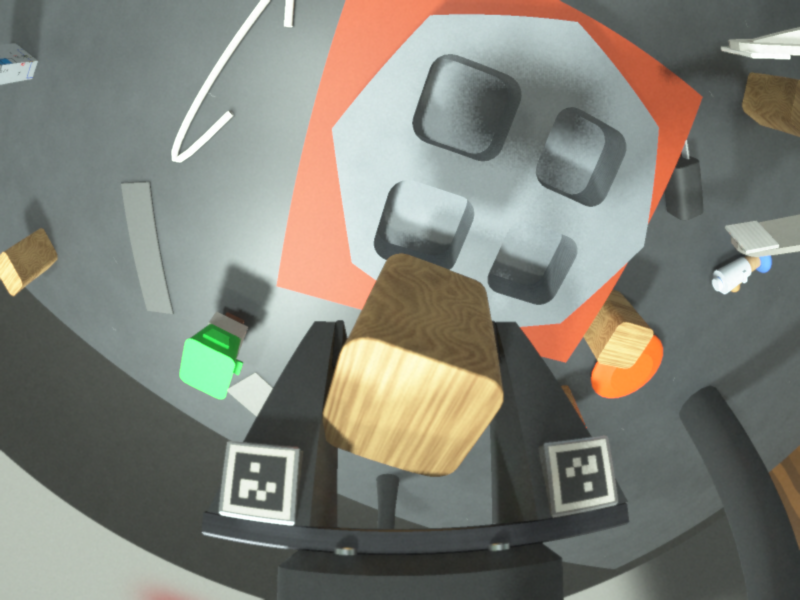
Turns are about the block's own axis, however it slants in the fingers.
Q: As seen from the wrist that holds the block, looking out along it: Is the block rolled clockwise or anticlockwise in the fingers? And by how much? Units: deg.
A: 18° clockwise

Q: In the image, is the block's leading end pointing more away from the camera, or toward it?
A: away
